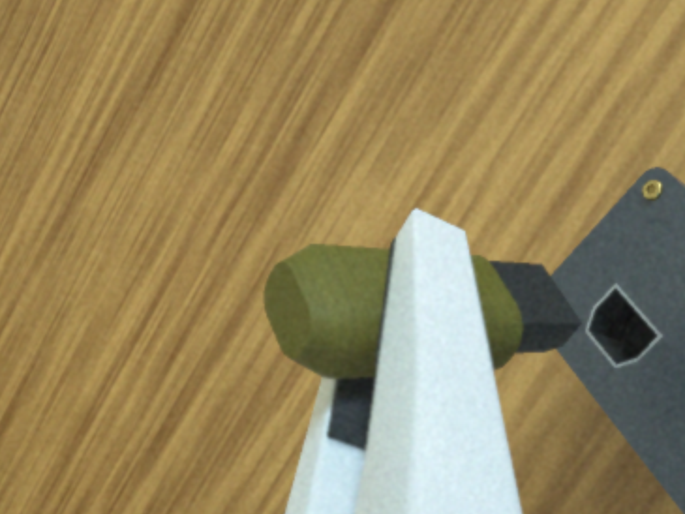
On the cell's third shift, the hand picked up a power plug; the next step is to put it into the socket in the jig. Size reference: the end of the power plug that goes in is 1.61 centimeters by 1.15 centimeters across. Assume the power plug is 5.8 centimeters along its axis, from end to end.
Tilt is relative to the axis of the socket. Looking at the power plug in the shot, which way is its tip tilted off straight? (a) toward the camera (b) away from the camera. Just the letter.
a
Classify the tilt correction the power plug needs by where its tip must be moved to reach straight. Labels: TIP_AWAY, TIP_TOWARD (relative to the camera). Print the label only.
TIP_AWAY
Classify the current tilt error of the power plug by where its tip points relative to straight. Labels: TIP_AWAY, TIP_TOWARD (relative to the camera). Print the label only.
TIP_TOWARD
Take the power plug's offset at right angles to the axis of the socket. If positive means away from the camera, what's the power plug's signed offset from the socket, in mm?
-1.0 mm
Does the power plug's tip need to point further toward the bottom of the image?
Yes
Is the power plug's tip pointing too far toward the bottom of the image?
No
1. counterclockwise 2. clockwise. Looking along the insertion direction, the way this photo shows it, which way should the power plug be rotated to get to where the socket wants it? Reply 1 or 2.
1
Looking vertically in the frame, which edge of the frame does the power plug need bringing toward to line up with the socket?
The top edge
